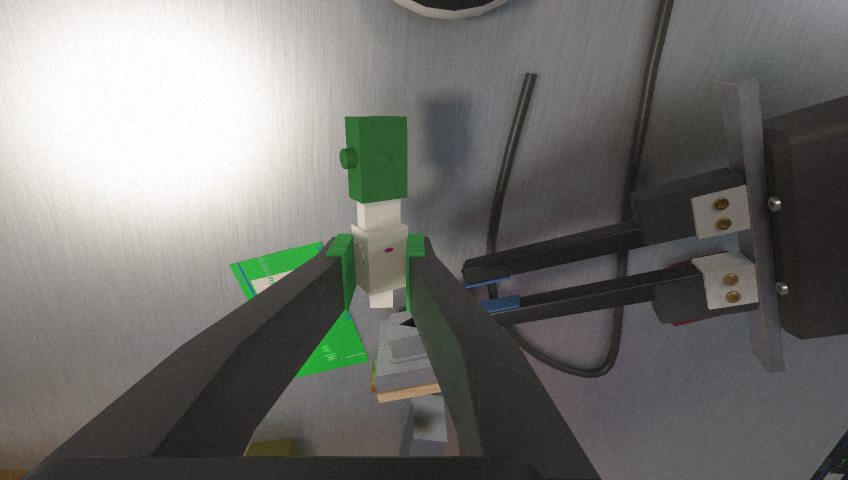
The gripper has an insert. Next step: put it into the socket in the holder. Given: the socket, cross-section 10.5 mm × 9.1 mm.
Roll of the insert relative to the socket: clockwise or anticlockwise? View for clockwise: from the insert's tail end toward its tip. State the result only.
Anticlockwise
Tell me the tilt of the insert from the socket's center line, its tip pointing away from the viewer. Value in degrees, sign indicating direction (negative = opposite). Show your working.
If it were straight, the insert would be seen about 59° from end-on
It's seen about 62° from end-on
Its tail end leans 62 - 59 = 3° away from the viewer, so its tip points toward the viewer
Answer: -3
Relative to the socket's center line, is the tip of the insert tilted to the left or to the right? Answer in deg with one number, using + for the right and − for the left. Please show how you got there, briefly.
Tip at (382, 304)
50 mm back along its center line: (378, 193)
If it were straight, that would be at (348, 199)
The difference has a component of 30.1 px to the right
At about 2.53 px/mm, that's 30.1 / 2.53 = 11.9 mm
Its tail end leans asin(11.9 / 50) = 14° that way, so its tip points to the left
Answer: -14
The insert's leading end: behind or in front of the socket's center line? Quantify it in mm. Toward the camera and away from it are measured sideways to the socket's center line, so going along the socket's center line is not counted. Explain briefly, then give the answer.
Tip at (382, 304), socket at (410, 322)
Gap along the axis ≈ 19.2 mm
Pushed straight in, it lands at (392, 339)
Its miss has a component of 10.3 px toward the viewer
Scale that way ≈ 1.24 px/mm
Offset = 10.3 / 1.24 = 8.3 mm
Answer: 8.3 mm in front
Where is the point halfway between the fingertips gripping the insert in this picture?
(381, 260)
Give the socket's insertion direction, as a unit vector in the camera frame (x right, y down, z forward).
[0.23, 0.89, 0.40]
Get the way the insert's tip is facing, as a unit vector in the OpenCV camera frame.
[0.00, 0.94, 0.34]
